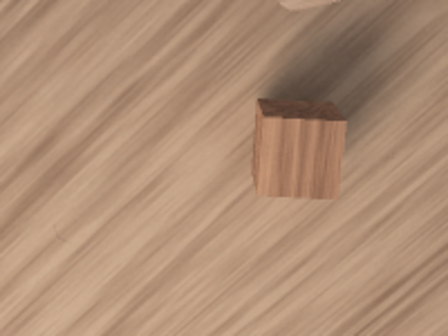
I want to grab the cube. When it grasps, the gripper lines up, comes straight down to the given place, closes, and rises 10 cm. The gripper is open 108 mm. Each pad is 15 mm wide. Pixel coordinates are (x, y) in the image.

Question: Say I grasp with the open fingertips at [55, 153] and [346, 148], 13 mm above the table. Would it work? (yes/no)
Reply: yes
